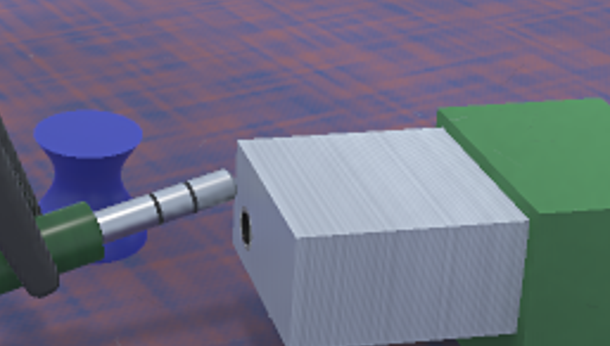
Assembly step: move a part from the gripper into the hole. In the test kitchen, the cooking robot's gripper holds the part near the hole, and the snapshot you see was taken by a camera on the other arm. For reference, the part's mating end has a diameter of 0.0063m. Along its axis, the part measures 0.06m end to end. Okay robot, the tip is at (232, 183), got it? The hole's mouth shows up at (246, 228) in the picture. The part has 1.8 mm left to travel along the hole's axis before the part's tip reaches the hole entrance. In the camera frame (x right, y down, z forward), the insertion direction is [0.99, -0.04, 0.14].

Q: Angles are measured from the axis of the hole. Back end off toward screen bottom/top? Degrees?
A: Toward screen bottom, 14°
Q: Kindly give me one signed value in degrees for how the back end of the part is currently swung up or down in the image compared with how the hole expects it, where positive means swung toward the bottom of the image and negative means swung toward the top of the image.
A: +14°
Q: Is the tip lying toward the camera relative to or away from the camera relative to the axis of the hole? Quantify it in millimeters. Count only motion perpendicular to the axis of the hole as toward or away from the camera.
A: 0.5 mm away
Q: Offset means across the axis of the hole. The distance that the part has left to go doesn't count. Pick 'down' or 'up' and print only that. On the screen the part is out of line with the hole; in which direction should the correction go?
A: down
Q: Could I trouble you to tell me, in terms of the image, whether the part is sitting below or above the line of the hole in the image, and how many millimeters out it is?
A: Above, 8.9 mm
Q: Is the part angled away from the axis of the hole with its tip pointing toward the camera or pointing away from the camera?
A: away
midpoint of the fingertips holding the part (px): (38, 256)
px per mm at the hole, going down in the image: 5.2
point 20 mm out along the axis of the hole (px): (146, 235)
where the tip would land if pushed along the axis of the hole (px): (241, 182)
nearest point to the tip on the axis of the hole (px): (237, 228)
